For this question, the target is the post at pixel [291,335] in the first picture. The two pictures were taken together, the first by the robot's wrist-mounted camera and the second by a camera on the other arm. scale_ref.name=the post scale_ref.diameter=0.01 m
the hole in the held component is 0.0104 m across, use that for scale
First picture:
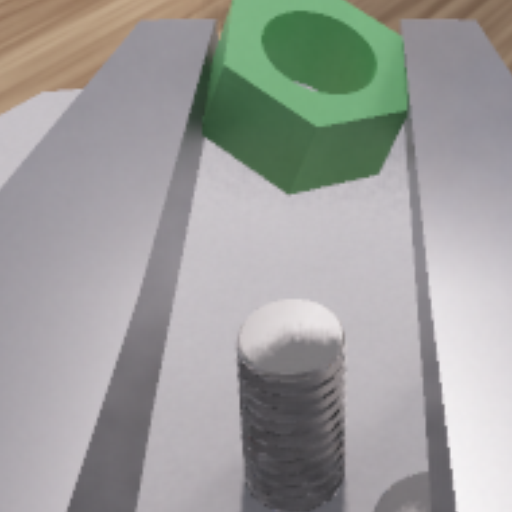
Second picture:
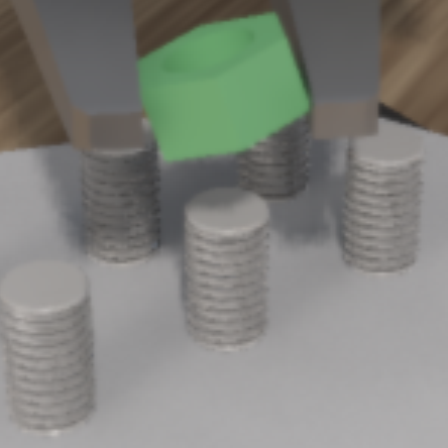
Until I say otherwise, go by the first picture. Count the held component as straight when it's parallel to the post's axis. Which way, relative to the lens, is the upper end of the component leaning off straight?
Toward the lens
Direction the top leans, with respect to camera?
Toward the camera.
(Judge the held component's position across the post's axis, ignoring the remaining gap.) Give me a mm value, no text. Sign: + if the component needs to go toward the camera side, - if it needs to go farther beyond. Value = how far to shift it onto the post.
9.2
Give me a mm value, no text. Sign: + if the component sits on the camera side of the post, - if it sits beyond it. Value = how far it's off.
-9.2
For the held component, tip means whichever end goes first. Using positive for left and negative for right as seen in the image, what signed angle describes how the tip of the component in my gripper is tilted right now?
17°
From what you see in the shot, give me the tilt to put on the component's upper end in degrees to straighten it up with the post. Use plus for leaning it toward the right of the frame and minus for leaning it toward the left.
-17°
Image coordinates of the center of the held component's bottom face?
(292, 119)
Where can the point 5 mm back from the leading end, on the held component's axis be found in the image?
(308, 80)
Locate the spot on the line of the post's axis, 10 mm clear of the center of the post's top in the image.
(288, 246)
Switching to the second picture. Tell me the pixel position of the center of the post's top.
(227, 208)
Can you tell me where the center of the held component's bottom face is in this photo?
(234, 122)
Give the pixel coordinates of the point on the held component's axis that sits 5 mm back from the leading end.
(219, 80)
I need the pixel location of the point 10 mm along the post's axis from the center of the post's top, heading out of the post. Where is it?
(226, 133)
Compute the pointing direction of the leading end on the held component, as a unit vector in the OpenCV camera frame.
[0.30, 0.88, 0.38]
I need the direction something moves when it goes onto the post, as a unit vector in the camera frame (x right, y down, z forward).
[-0.04, 0.86, 0.51]
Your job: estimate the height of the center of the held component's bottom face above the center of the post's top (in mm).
16.7
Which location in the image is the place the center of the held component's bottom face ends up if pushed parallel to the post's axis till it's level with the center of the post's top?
(234, 252)
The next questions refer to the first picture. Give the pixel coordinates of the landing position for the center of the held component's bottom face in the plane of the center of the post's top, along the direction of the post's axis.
(296, 265)
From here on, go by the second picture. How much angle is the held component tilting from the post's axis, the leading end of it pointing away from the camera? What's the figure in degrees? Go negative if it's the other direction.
-9
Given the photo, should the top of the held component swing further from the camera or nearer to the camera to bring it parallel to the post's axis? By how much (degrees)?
9° nearer
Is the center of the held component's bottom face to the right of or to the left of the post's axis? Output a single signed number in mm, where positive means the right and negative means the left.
0.8
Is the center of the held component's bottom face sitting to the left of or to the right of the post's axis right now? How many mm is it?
0.8 mm right
